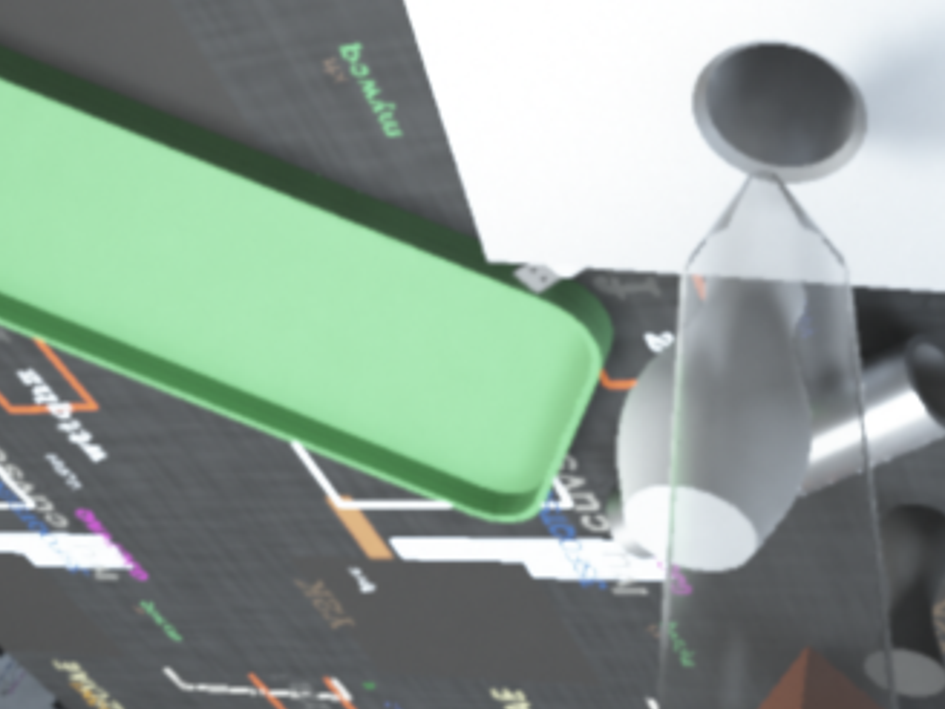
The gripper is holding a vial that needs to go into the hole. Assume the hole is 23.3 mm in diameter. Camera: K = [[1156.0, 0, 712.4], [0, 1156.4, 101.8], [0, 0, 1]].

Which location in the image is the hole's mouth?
(777, 114)
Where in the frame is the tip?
(762, 185)
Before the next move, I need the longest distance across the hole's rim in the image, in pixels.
154 px
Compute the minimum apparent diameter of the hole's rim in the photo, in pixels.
122 px
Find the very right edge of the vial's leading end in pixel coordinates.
(781, 188)
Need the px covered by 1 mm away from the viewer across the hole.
5.3
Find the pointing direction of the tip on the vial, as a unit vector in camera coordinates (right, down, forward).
[0.02, -0.59, 0.80]
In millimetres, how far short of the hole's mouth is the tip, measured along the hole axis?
11.0 mm
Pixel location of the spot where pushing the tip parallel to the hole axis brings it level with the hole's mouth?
(776, 139)
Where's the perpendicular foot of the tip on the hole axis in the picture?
(764, 159)
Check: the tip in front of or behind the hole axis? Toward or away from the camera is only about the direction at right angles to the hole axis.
behind
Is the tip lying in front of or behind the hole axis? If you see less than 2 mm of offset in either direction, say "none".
behind
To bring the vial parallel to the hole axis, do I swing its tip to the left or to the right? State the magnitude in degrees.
right, 12°
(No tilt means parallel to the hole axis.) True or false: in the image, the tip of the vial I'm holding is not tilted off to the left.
False
